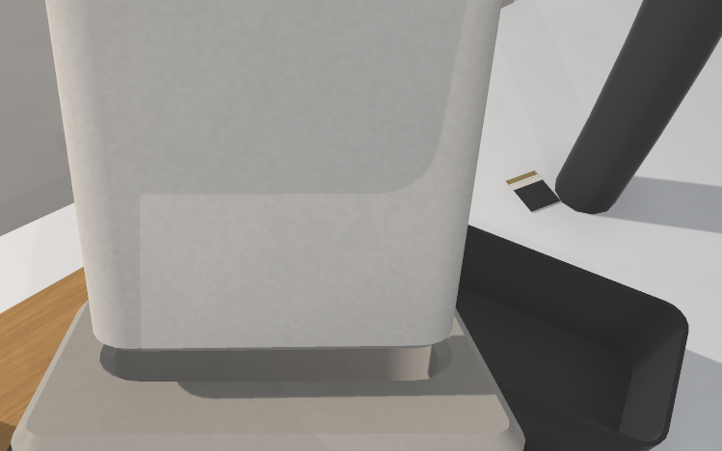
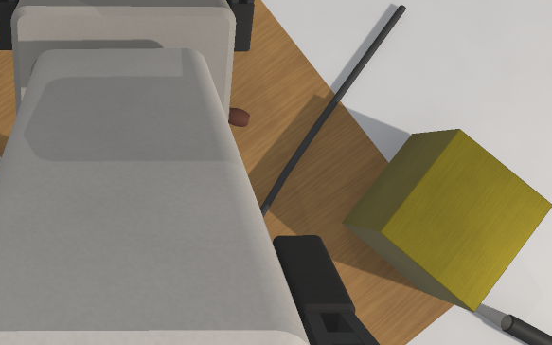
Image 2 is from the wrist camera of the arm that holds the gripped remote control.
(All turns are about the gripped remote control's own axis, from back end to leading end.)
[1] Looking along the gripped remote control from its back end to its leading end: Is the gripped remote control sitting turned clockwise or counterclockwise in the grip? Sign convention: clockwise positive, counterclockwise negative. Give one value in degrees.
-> 0
